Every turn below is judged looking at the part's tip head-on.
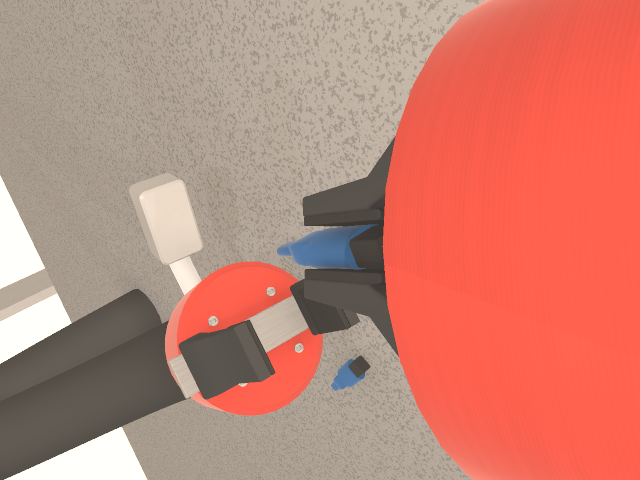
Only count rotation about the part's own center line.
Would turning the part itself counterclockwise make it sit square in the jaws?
Yes

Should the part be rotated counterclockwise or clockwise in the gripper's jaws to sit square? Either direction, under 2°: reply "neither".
Counterclockwise
